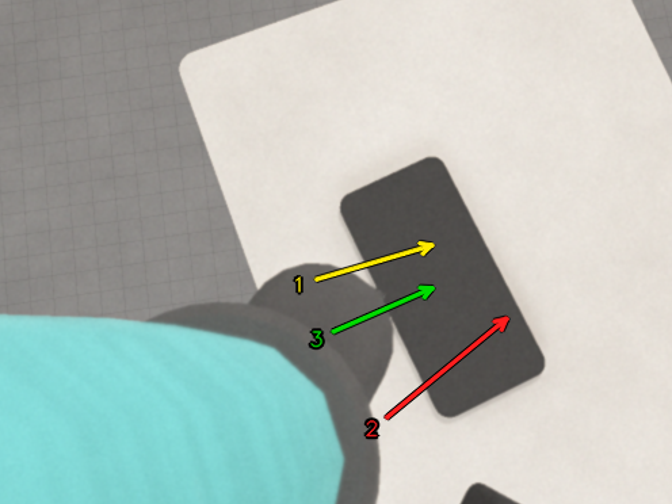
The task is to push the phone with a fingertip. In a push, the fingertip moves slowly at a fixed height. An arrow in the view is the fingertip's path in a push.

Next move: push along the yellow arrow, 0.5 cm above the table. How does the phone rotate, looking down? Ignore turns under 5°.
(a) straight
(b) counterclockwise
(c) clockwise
c
